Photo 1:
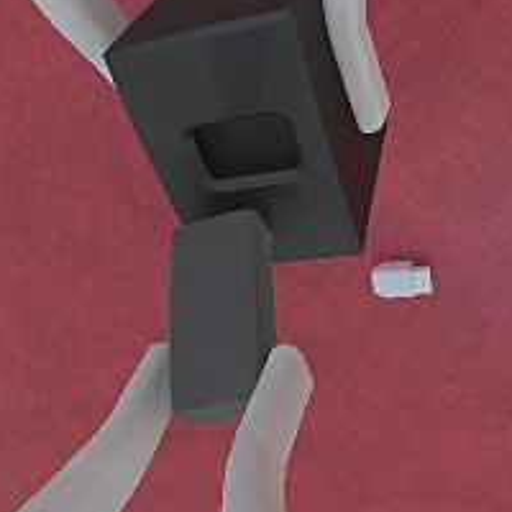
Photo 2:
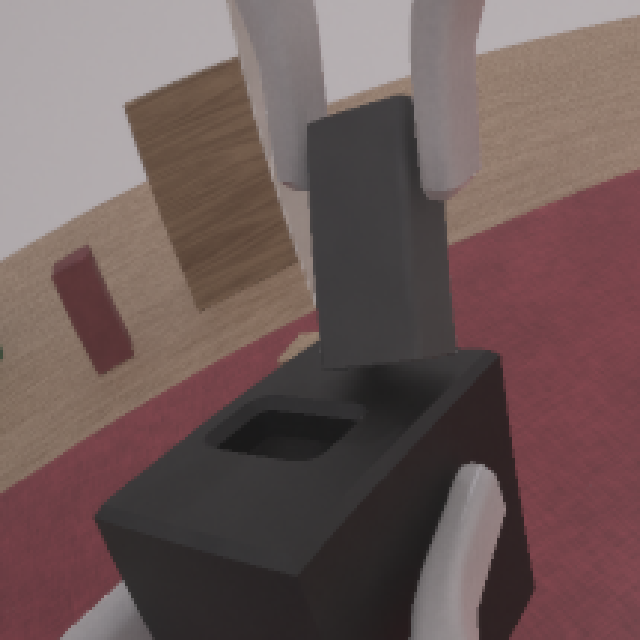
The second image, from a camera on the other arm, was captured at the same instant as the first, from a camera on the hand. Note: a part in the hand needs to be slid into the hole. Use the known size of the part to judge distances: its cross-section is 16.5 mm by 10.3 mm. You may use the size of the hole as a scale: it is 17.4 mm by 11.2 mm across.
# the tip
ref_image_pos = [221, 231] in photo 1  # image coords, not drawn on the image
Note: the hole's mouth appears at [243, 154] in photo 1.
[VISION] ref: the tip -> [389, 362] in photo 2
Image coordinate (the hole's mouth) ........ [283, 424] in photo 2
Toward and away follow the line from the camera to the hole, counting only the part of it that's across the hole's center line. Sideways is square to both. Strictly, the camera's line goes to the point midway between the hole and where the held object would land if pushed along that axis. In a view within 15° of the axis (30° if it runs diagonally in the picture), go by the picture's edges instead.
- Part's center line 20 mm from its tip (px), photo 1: [223, 337]
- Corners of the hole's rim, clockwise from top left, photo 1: [186, 134], [281, 117], [300, 173], [209, 187]
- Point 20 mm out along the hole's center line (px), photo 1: [207, 239]
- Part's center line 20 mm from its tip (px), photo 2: [376, 208]
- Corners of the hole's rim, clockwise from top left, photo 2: [208, 439], [260, 398], [361, 409], [310, 455]
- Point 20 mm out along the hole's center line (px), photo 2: [247, 267]
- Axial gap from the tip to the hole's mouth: 2.8 mm
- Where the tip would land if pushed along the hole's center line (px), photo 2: [393, 381]
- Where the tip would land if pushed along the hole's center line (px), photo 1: [225, 221]

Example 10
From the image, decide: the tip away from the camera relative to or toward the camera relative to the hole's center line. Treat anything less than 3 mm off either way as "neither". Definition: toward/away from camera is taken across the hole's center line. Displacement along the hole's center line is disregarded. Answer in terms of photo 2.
Away

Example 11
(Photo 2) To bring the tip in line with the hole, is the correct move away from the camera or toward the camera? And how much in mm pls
4.7 mm toward

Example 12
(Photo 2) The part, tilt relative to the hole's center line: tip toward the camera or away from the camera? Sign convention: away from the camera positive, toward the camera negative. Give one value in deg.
-20

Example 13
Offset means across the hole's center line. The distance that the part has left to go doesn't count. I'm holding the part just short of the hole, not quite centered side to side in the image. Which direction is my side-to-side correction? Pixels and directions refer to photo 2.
Leftward.

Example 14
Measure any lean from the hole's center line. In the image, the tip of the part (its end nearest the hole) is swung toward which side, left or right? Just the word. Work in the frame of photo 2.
left

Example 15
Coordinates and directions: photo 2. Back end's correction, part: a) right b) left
b

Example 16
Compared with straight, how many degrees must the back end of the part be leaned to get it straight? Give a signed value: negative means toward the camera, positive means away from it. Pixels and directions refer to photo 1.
-9°

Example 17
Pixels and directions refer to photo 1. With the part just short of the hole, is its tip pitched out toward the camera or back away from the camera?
Out toward the camera

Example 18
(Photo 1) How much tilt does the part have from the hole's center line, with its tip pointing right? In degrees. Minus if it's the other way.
-18

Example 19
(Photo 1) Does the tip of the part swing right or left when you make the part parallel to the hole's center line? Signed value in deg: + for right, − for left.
18
